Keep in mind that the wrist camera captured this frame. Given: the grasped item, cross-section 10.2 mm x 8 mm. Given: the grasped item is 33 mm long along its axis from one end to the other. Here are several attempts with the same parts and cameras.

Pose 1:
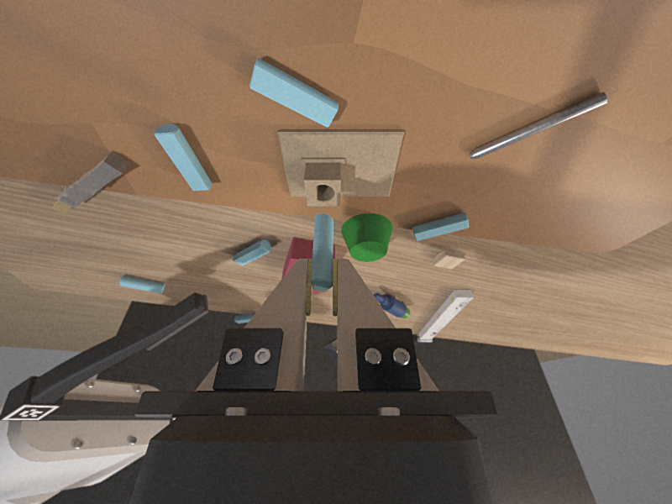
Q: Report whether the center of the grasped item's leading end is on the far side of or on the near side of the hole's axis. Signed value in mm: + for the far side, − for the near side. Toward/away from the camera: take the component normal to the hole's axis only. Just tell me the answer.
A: 0
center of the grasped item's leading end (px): [322, 220]
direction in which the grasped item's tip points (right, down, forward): [0.00, -0.83, 0.55]
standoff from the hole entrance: 17 mm

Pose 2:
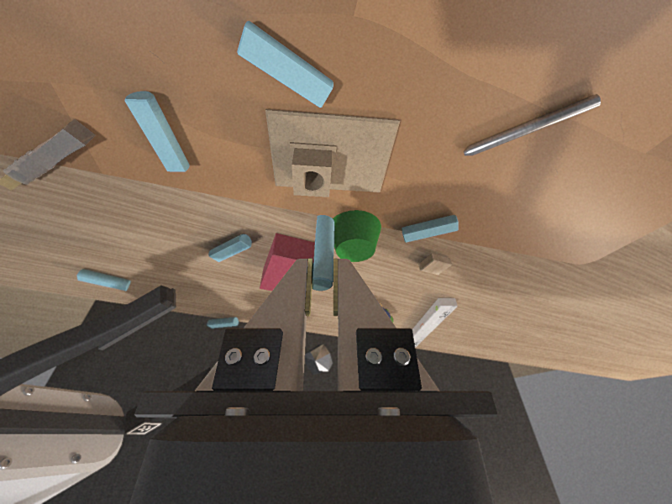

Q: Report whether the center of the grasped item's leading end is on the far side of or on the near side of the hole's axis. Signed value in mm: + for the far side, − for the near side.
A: +10
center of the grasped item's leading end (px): [323, 222]
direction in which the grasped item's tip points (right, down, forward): [0.01, -0.81, 0.59]
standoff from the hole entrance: 15 mm

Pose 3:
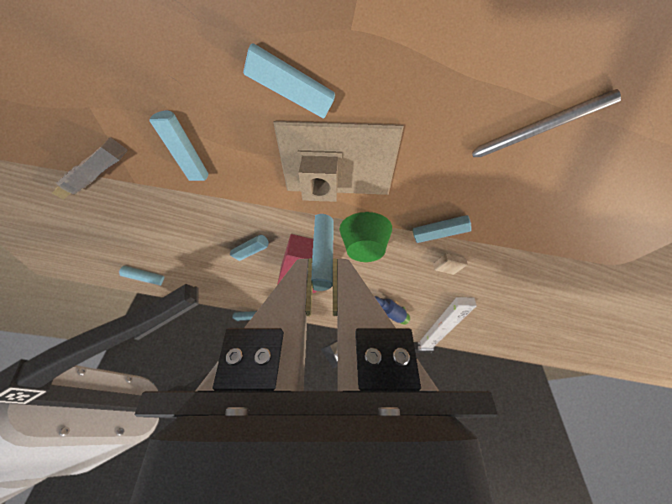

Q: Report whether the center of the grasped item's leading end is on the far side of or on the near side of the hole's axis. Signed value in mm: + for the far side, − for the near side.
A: +4
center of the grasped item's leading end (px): [322, 220]
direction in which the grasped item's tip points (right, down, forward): [0.00, -0.83, 0.55]
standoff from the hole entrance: 17 mm
